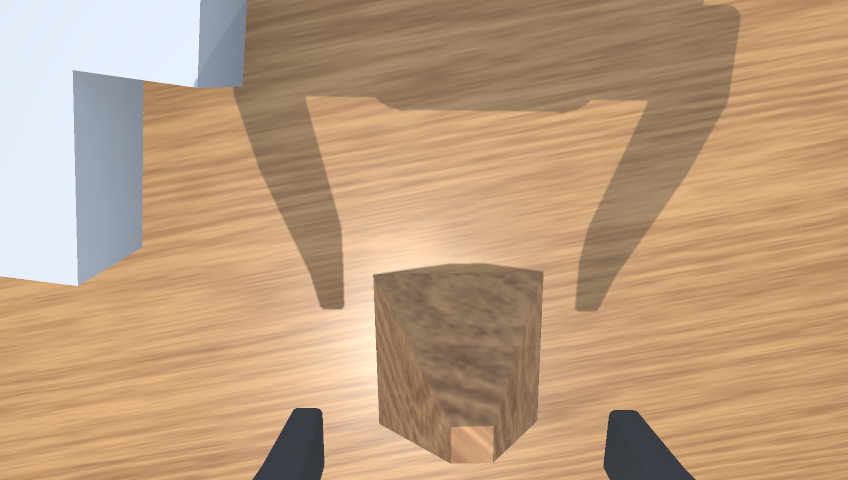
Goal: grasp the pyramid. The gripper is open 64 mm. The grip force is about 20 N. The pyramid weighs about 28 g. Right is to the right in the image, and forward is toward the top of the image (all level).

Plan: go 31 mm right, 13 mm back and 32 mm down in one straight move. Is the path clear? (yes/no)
no
